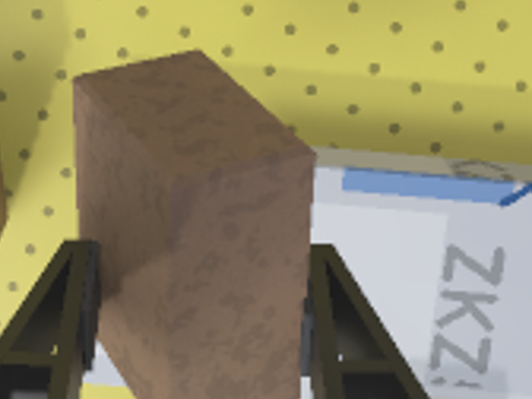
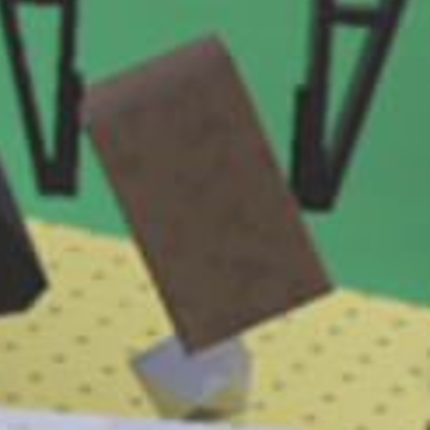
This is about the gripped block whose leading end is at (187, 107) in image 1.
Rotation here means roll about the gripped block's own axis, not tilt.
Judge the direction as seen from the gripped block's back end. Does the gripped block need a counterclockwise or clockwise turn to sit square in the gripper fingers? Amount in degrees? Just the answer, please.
27° counterclockwise

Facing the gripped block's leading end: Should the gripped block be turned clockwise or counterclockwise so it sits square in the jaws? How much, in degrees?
27° clockwise

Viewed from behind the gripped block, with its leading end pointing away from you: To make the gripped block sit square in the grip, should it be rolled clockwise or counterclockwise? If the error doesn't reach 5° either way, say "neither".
Counterclockwise
